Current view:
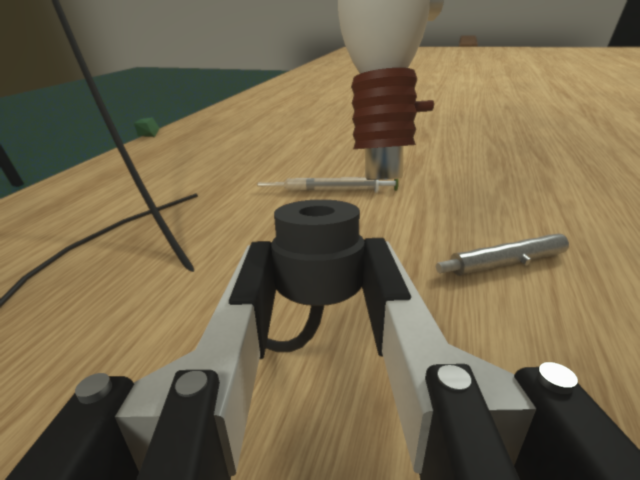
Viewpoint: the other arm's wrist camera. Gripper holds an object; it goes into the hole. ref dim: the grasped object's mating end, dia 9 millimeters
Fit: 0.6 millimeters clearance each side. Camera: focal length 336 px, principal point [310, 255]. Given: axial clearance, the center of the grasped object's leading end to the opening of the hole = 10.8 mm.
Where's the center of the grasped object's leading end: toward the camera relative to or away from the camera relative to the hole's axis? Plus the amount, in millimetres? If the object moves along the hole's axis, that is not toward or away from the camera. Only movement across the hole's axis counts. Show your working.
Leading end at [383, 178], hole at [316, 210]
Gap along the axis ≈ 10.8 mm
Pushed straight in, it lands at [381, 221]
Its miss has a component of 10.6 px toward the camera
Scale that way ≈ 1.14 px/mm
Offset = 10.6 / 1.14 = 9.3 mm
Answer: toward, 9.3 mm
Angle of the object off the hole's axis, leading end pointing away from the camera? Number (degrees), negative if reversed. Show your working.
Leading end at [383, 178]
30 mm back along its center line: [383, 36]
If it were straight, that would be at [391, 31]
The difference has a component of 3.8 px away from the camera
At about 0.99 px/mm, that's 3.8 / 0.99 = 3.8 mm
Its rear end leans asin(3.8 / 30) = 7° that way, so its leading end points toward the camera
Answer: -7
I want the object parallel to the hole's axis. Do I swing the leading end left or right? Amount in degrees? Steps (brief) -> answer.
Leading end at [383, 178]
30 mm back along its center line: [383, 36]
If it were straight, that would be at [391, 31]
The difference has a component of 6.4 px left
At about 4.85 px/mm, that's 6.4 / 4.85 = 1.3 mm
Its rear end leans asin(1.3 / 30) = 2° that way, so its leading end points right
Answer: left, 2°
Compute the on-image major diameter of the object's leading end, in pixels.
36 px
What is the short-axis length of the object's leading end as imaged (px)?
3 px
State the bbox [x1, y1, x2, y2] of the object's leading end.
[366, 176, 402, 180]
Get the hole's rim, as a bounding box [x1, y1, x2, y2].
[298, 205, 334, 216]
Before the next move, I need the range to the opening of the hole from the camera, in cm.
9.7 cm
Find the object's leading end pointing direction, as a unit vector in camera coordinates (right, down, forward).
[0.07, 0.96, 0.29]
